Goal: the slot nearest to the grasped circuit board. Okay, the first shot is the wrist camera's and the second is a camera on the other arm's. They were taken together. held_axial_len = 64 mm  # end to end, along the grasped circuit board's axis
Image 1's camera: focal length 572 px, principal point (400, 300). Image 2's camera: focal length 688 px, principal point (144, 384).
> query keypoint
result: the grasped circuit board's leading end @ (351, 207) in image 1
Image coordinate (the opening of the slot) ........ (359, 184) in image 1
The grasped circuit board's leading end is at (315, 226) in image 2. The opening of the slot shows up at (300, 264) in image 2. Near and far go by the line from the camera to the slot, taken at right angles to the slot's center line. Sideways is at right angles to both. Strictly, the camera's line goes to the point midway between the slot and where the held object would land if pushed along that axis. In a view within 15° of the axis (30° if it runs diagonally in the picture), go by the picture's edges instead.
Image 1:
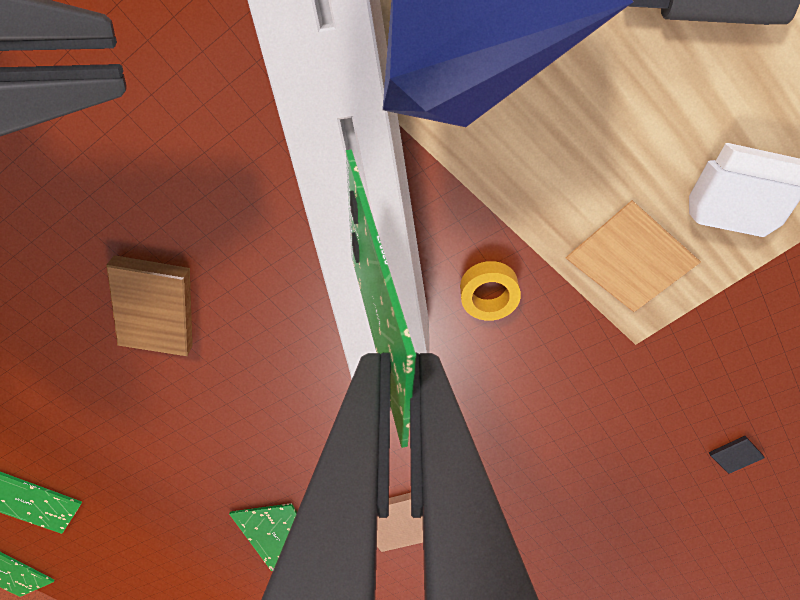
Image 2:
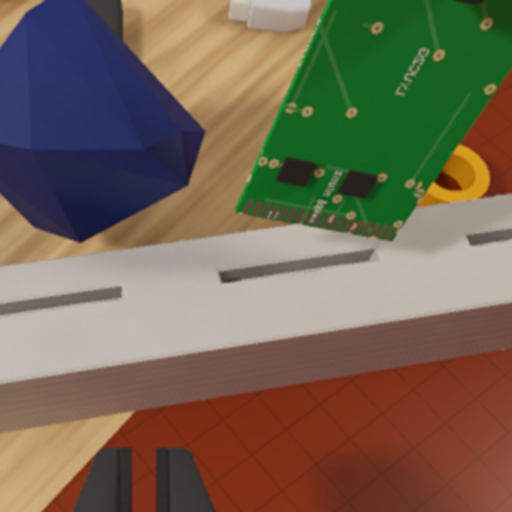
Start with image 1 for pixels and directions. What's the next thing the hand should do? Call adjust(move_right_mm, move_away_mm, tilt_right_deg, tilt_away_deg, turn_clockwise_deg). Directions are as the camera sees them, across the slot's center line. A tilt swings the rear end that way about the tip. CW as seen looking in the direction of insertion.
adjust(0.9, 0.7, -18, -11, -9)
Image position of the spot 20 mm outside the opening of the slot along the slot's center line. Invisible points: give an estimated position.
(352, 216)
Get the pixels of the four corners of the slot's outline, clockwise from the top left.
(339, 120), (351, 118), (376, 241), (365, 242)
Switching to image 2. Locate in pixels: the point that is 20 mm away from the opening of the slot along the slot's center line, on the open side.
(323, 213)
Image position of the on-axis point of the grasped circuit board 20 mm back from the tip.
(360, 146)
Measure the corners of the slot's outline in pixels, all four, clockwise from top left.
(218, 270), (376, 246), (381, 258), (222, 282)
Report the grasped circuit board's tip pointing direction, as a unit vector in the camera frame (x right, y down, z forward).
[-0.26, 0.61, 0.74]
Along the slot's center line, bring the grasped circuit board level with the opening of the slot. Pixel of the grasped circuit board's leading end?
(297, 267)
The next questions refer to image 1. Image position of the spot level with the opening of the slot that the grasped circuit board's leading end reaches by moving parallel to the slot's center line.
(356, 181)
